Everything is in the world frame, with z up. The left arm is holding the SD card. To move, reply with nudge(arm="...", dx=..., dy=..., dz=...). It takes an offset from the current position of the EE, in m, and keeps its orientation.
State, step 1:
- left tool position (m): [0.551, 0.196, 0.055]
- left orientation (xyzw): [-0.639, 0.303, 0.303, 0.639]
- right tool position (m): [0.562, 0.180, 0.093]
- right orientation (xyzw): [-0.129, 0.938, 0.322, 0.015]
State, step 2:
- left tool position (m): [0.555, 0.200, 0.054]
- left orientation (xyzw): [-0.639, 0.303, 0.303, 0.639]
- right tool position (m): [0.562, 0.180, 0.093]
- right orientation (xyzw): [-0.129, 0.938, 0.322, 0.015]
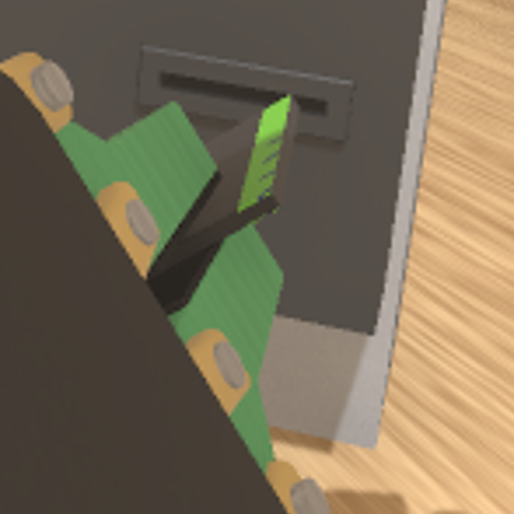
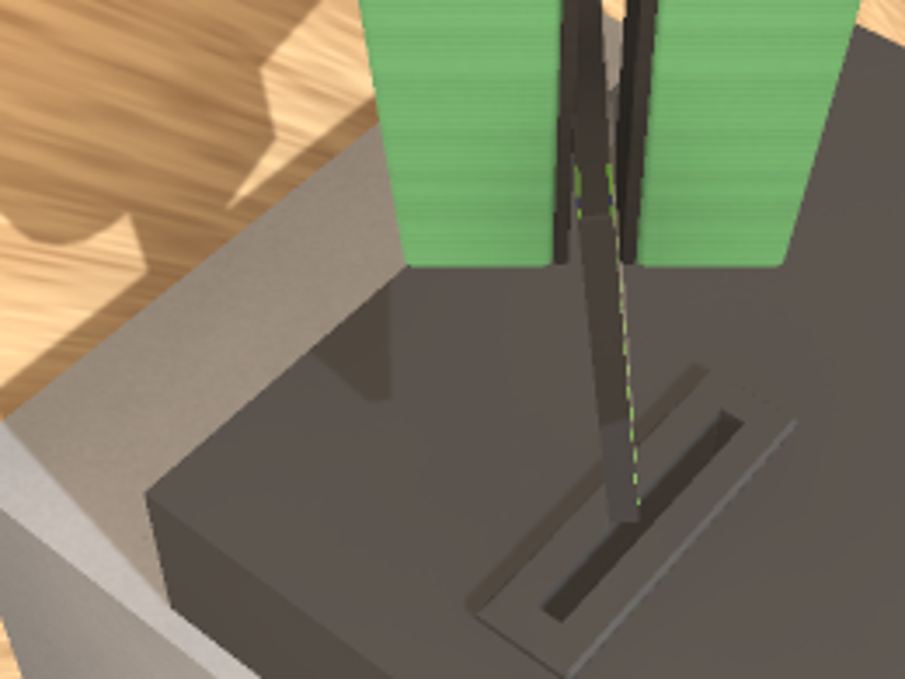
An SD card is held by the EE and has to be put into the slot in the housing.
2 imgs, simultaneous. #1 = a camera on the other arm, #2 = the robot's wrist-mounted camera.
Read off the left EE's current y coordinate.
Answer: 0.200
